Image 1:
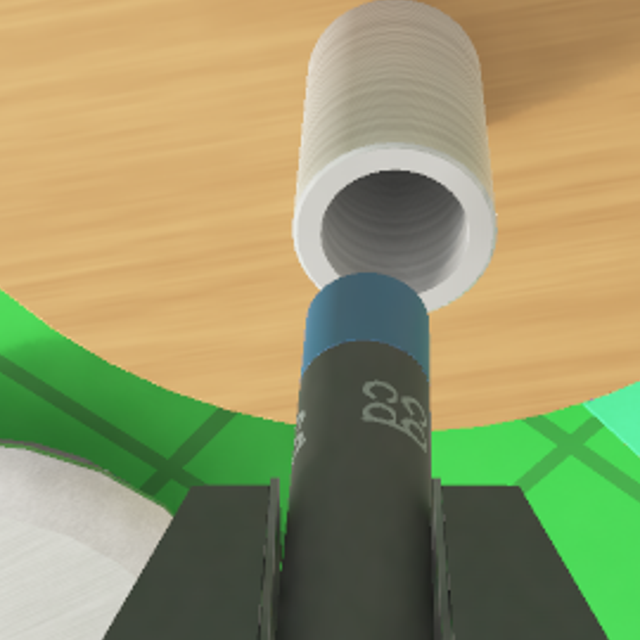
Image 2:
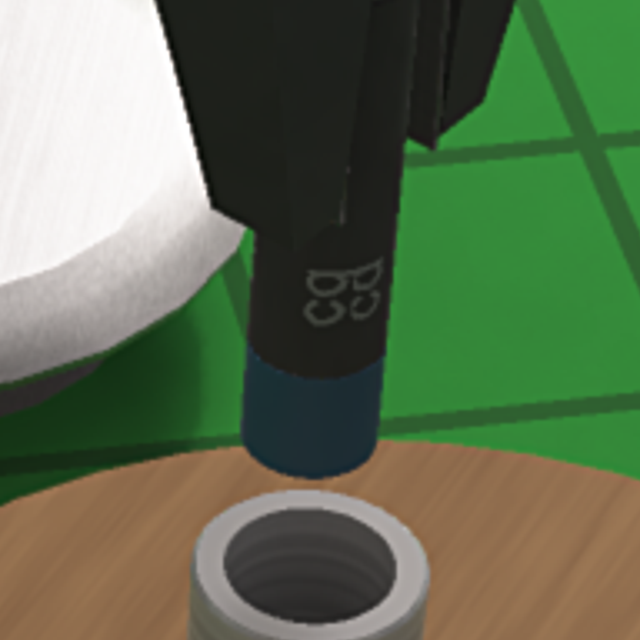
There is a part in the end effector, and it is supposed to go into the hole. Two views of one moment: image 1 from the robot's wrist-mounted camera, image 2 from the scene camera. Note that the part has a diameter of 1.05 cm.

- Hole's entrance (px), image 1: (394, 235)
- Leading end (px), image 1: (367, 321)
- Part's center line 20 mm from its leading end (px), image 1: (361, 473)
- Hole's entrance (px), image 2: (310, 565)
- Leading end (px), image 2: (308, 438)
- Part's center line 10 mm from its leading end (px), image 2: (316, 335)
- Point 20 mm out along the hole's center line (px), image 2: (325, 365)
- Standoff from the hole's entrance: 9.9 mm
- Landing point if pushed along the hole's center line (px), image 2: (301, 535)
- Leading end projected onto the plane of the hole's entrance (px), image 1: (369, 259)

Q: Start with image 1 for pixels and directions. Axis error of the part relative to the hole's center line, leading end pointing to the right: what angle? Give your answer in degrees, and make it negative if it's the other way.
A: +1

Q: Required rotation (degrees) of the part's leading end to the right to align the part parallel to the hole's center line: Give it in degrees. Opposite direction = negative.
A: -1

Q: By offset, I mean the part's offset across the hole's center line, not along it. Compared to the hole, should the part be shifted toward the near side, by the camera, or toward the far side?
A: Toward the near side, 2.7 mm.
